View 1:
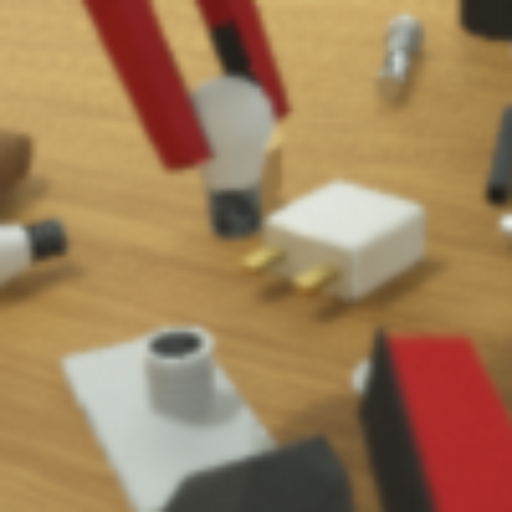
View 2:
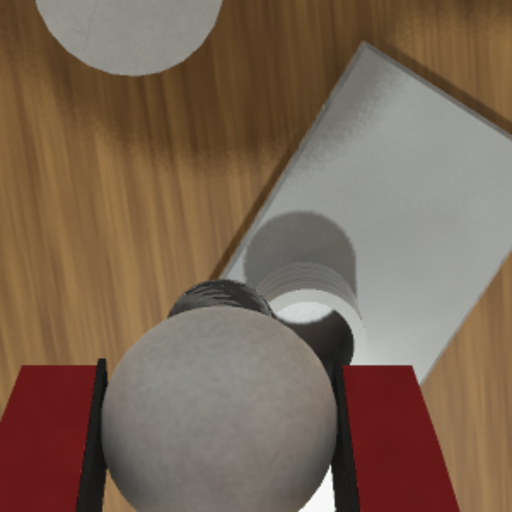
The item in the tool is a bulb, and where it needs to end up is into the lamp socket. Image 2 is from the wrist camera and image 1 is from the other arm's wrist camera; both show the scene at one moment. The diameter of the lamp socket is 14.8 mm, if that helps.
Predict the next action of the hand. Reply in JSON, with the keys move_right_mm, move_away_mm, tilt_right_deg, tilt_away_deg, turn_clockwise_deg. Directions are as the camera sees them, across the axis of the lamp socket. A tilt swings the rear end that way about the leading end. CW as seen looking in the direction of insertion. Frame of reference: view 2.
{"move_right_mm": 11.8, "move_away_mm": 13.7, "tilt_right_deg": -2, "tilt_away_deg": 0, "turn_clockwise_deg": 0}
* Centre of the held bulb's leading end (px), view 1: [236, 228]
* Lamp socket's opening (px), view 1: [176, 344]
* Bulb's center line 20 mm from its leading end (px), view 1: [229, 156]
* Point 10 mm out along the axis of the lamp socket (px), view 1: [173, 311]
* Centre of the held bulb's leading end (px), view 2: [221, 330]
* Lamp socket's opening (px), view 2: [307, 346]
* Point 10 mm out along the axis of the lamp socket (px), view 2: [310, 369]
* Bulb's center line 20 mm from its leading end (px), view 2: [220, 390]
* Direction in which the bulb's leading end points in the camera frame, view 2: [-0.11, -0.28, 0.95]
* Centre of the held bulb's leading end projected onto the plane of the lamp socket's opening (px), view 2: [229, 264]
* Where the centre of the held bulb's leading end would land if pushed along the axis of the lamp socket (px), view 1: [244, 338]
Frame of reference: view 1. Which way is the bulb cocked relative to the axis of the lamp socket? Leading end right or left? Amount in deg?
1 degree right
